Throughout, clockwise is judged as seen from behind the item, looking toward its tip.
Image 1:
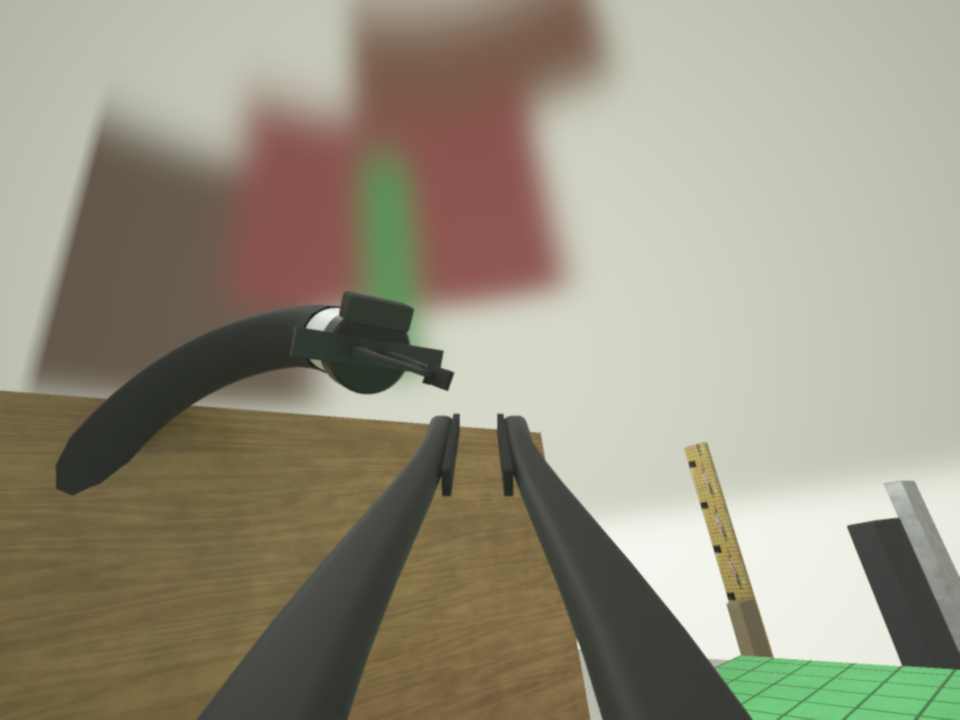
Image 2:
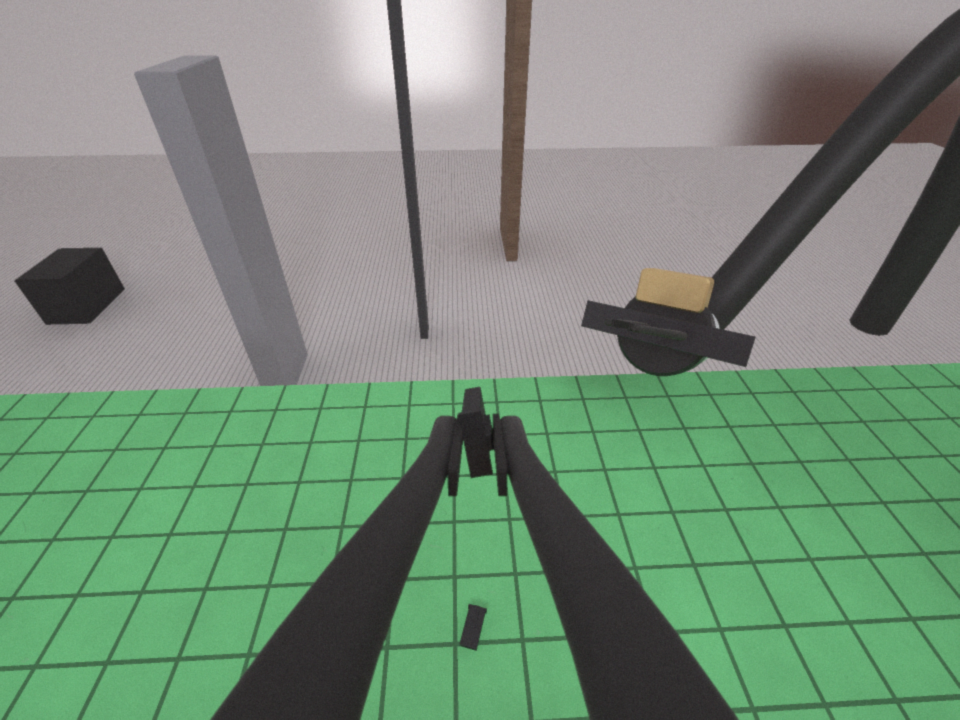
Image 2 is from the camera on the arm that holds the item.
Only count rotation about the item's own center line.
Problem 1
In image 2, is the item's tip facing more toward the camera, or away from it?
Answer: away
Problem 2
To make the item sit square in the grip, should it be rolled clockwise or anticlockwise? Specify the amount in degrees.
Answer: clockwise, 10.3 degrees
